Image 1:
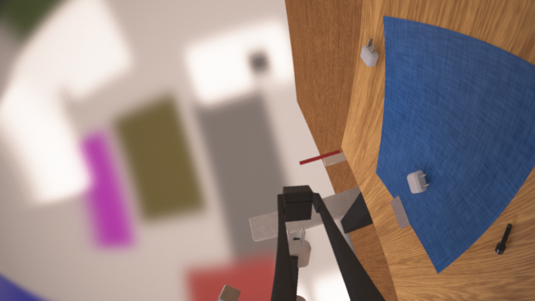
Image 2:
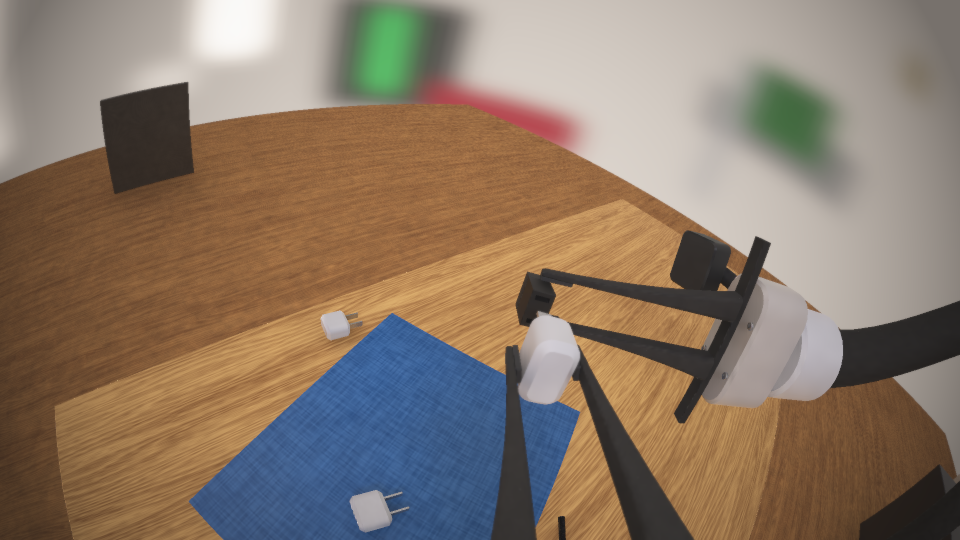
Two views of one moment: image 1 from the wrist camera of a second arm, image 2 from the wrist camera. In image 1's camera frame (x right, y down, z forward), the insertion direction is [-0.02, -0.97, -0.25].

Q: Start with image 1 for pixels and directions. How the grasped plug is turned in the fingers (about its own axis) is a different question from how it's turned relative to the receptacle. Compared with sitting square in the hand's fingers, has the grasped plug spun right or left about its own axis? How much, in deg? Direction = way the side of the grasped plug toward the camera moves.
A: Right, 17°
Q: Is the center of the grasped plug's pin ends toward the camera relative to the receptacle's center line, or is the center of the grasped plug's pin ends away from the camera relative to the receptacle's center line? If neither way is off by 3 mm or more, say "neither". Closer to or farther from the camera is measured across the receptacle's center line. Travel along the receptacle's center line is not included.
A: neither
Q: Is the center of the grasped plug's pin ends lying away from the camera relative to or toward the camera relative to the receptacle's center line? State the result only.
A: Away
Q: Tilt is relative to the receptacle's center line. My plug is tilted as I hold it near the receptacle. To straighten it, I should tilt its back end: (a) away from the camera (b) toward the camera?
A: b
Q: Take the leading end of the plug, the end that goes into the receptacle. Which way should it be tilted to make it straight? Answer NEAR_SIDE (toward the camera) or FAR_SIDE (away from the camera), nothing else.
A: FAR_SIDE
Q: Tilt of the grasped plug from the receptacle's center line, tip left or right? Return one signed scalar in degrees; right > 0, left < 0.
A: 1
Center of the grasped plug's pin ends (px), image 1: [296, 230]
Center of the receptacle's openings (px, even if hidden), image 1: [296, 217]
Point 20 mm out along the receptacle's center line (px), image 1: [295, 237]
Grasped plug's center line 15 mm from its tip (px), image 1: [294, 244]
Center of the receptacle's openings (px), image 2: [537, 310]
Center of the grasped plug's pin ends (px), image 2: [538, 326]
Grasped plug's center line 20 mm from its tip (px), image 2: [543, 349]
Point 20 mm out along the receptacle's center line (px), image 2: [544, 331]
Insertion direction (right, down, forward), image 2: [-0.01, -0.36, 0.93]
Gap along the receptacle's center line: 14.5 mm
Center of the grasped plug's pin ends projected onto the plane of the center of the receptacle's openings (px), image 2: [534, 311]
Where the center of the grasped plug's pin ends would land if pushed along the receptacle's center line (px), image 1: [296, 215]
